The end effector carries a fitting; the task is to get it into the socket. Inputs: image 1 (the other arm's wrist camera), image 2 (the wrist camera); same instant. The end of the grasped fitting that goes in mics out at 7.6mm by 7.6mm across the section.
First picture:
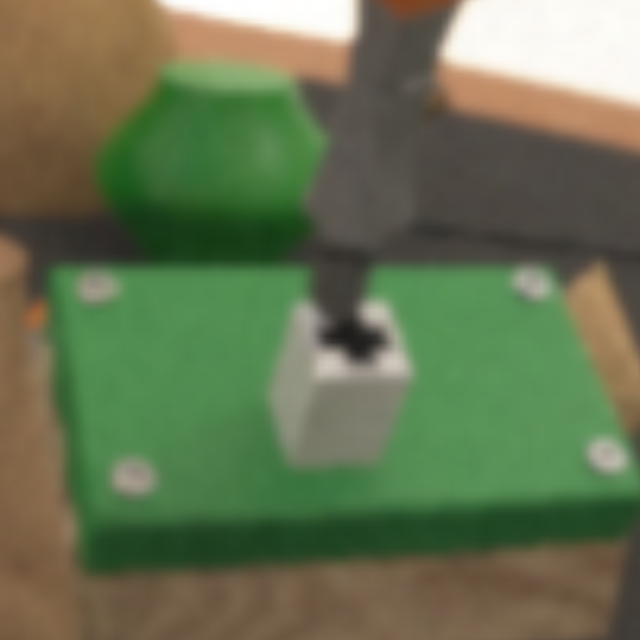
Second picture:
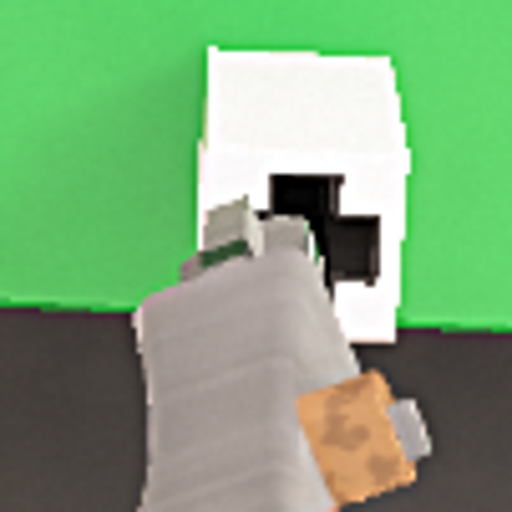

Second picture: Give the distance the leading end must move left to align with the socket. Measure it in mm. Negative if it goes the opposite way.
-2.8
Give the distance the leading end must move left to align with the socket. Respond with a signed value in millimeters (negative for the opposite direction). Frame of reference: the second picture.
-2.8
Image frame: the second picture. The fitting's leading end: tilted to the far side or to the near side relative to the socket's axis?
far side
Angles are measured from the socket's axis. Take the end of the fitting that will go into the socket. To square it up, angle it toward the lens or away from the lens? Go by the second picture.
Toward the lens
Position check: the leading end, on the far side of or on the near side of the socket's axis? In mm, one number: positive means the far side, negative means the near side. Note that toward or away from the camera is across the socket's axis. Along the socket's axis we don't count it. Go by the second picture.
-2.1
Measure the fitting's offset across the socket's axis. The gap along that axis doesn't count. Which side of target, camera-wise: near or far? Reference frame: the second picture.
Near.
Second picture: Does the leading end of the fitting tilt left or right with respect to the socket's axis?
right
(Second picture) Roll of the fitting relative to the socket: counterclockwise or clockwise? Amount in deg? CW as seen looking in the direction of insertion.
25° counterclockwise
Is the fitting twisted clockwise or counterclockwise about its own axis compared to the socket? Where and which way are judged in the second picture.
counterclockwise
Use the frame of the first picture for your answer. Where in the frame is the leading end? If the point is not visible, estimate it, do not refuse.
[330, 312]
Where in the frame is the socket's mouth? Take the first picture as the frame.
[353, 337]
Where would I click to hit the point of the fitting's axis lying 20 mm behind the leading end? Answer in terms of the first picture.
[363, 181]
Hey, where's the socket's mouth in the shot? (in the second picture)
[301, 247]
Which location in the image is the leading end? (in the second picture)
[252, 234]
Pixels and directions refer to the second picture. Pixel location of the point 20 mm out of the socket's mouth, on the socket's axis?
[315, 409]
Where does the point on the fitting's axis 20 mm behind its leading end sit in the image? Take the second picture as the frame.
[246, 387]
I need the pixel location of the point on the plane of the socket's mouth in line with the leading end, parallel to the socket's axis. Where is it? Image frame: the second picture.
[251, 217]
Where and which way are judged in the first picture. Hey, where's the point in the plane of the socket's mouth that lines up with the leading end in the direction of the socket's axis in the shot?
[326, 327]
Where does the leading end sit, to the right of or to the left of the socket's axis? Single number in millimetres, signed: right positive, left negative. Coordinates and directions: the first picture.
-3.5
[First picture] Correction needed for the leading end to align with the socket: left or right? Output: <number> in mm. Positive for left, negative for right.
-3.5
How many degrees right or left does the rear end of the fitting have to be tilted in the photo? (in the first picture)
3° right.
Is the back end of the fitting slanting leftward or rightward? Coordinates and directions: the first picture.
It slants leftward.
